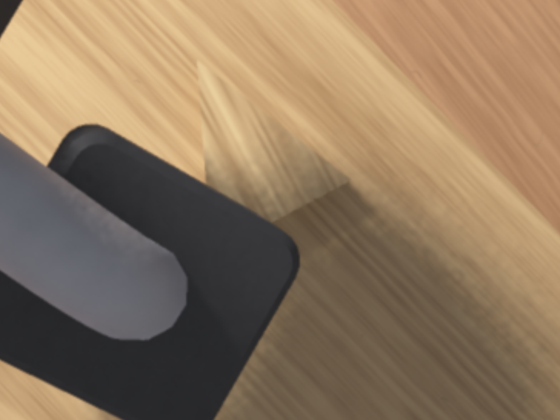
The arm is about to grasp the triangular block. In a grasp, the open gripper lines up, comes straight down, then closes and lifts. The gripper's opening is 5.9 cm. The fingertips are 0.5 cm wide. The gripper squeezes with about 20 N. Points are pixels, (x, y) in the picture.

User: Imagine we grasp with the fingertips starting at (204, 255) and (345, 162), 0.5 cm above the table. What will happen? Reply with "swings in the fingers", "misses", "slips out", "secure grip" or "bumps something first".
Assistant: secure grip
